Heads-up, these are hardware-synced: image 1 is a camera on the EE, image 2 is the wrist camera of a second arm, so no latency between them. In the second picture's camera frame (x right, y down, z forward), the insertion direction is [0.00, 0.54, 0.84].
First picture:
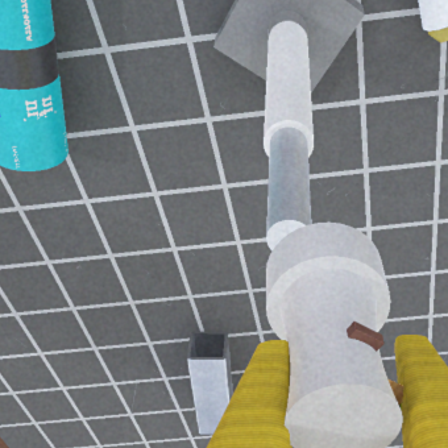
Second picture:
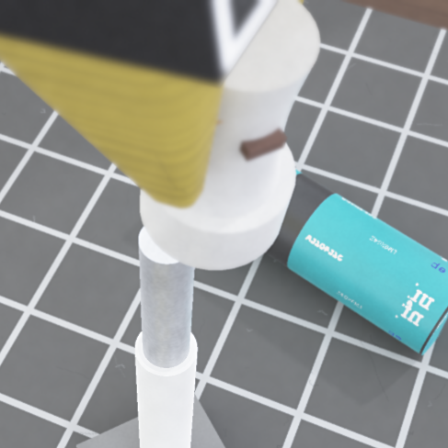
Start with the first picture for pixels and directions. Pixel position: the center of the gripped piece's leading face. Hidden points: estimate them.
(323, 272)
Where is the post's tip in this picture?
(289, 238)
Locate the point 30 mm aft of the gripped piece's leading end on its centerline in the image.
(339, 393)
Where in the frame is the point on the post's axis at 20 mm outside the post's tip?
(289, 301)
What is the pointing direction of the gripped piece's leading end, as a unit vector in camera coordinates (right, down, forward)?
[-0.06, -0.67, 0.74]
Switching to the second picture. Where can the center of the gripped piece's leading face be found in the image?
(211, 208)
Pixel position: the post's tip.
(167, 239)
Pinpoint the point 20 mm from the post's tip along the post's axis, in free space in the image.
(168, 166)
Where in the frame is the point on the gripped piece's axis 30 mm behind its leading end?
(239, 70)
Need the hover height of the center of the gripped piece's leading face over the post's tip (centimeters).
2.38 cm
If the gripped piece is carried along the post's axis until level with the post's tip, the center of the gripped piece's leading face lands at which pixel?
(204, 293)
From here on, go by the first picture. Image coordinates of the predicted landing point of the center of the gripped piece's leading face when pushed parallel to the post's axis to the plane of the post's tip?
(319, 196)
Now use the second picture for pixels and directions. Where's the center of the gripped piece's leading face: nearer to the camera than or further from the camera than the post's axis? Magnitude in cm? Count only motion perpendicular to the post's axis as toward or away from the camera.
Nearer, 1.05 cm
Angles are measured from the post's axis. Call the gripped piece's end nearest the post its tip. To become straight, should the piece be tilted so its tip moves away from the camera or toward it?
It should be tilted so its tip moves toward the camera.
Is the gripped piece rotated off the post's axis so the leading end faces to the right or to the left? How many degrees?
Left, 4°
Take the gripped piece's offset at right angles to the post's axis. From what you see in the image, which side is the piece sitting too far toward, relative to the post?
The right
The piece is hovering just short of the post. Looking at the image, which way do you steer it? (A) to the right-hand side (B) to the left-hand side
B
